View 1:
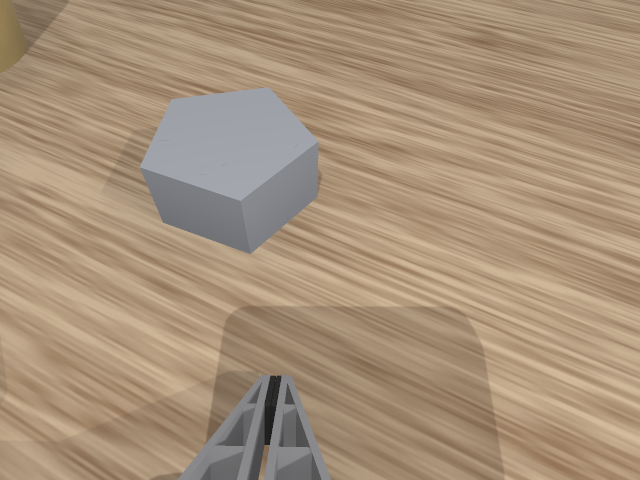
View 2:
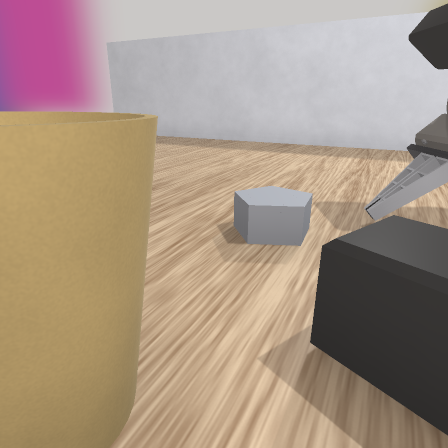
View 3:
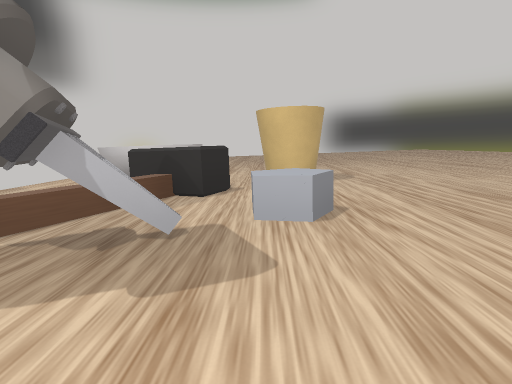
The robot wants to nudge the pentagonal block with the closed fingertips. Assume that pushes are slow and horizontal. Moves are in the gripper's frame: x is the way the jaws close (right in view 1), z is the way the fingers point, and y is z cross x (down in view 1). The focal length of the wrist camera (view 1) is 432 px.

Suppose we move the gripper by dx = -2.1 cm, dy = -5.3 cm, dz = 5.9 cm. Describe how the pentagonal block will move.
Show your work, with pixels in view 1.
The push goes from (276, 393) to (237, 182).
In view 1, it goes mostly up.
The center of mass is at (234, 165). Projected to the push's height, it's at (236, 177).
The push's line passes through the center of mass.
Pushing up, through the center of mass, slides it with almost no turn.
Answer: It slides along with almost no turn.
